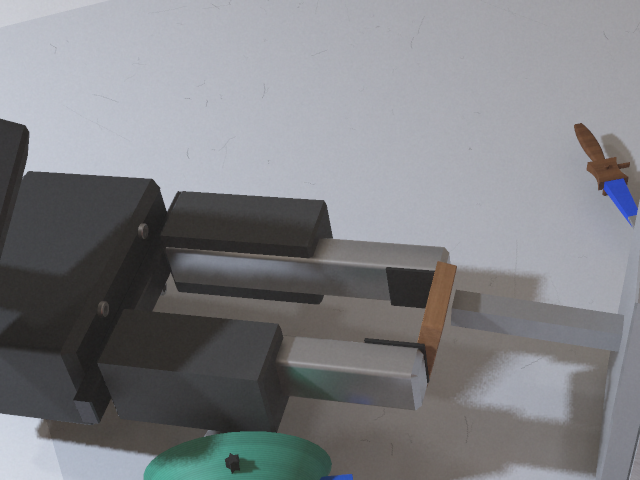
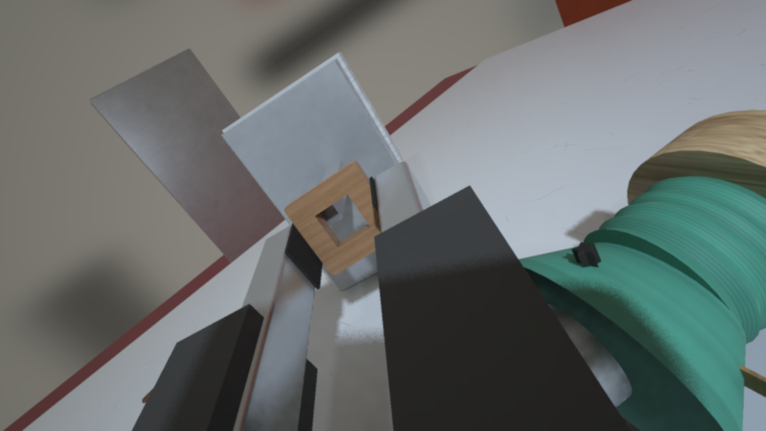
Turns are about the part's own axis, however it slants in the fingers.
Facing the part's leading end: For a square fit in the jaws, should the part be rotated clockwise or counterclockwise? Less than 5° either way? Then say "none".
none

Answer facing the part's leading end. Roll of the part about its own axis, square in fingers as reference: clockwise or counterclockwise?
Clockwise

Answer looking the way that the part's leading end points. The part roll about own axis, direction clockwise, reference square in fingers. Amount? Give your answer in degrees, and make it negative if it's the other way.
-3.1

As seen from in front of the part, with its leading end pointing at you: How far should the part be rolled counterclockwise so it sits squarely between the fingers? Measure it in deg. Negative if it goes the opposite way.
3.1
